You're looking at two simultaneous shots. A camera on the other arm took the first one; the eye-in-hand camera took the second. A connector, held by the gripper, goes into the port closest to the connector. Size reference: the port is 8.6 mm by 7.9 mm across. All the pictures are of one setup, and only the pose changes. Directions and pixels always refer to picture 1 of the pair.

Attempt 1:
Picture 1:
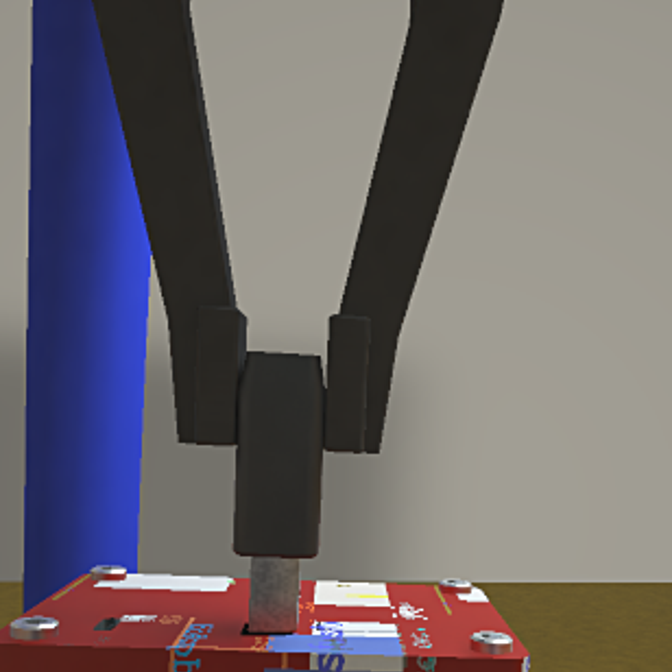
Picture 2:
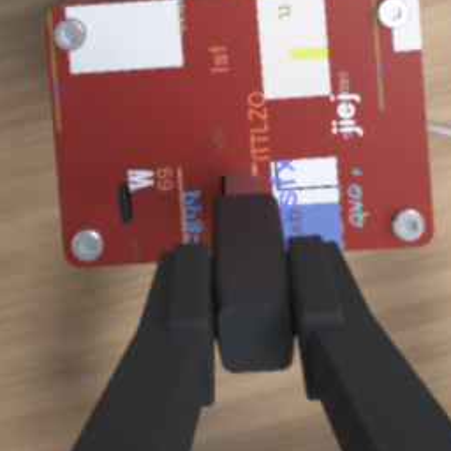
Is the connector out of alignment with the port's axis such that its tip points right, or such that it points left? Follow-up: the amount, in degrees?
0°
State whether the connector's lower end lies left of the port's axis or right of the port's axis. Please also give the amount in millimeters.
right, 0.9 mm
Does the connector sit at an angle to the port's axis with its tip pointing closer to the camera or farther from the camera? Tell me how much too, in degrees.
0°

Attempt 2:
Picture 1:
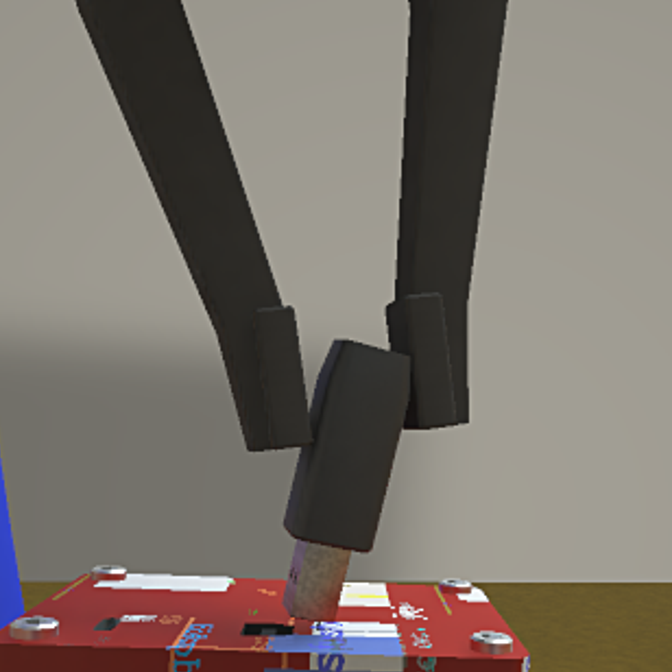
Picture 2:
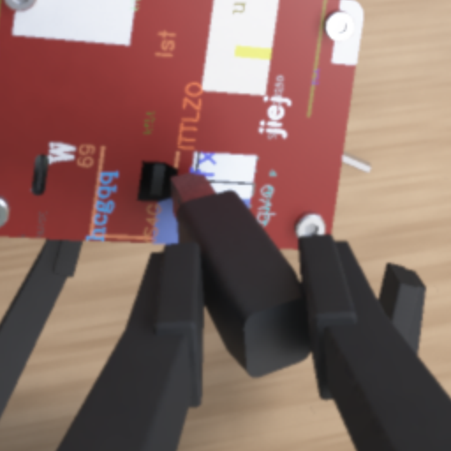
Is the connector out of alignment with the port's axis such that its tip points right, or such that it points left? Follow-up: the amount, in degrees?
left, 11°
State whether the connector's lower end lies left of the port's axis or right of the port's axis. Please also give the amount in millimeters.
right, 6.1 mm

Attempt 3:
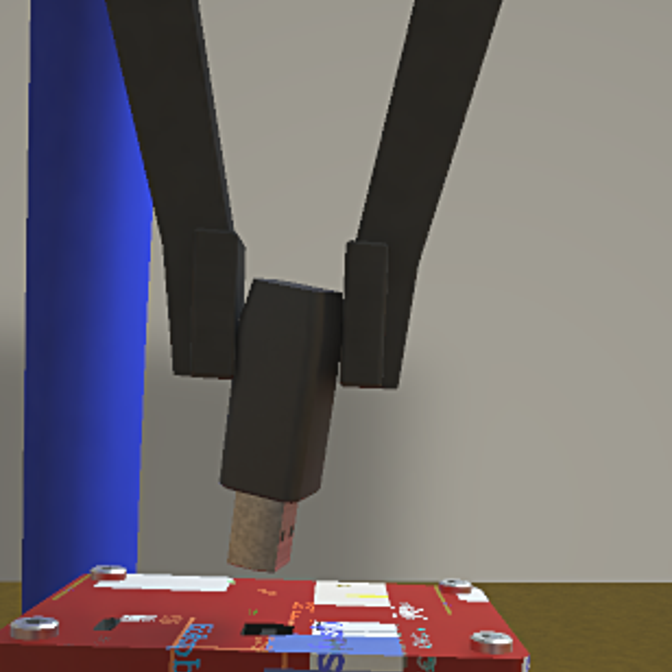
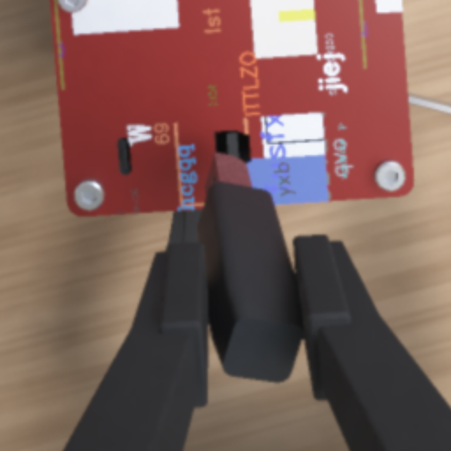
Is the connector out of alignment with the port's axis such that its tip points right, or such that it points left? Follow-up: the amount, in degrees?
left, 5°
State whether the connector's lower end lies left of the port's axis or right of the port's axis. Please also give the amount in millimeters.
left, 1.6 mm
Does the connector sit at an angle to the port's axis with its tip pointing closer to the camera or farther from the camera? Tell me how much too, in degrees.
farther, 10°

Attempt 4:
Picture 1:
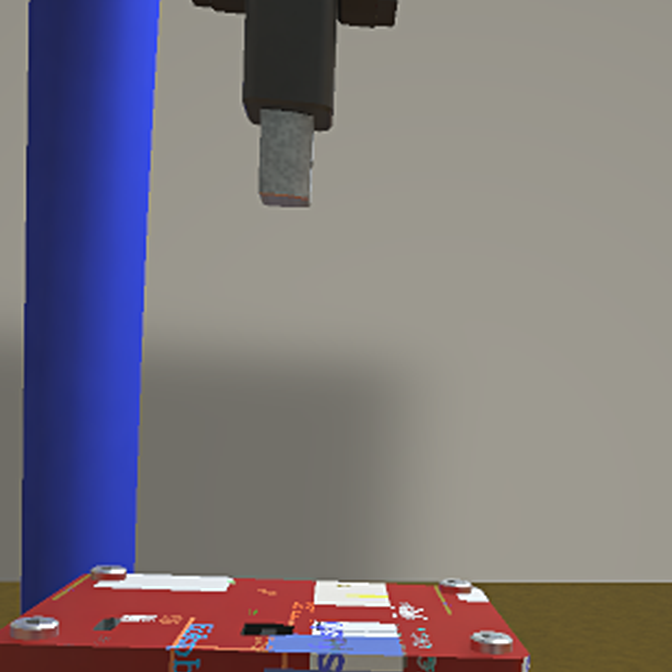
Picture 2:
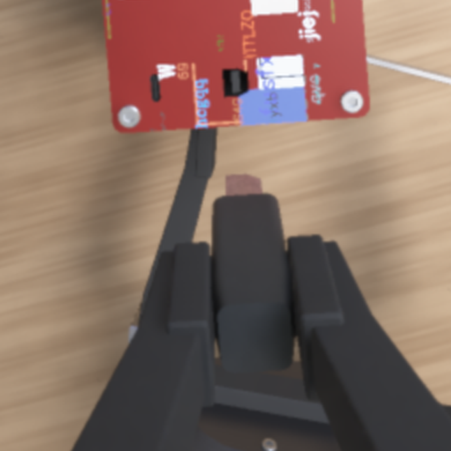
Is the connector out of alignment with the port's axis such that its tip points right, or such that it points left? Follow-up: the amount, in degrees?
0°
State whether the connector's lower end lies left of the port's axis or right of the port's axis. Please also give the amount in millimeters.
0.0 mm
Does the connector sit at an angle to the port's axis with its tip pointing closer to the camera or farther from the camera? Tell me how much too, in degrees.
0°
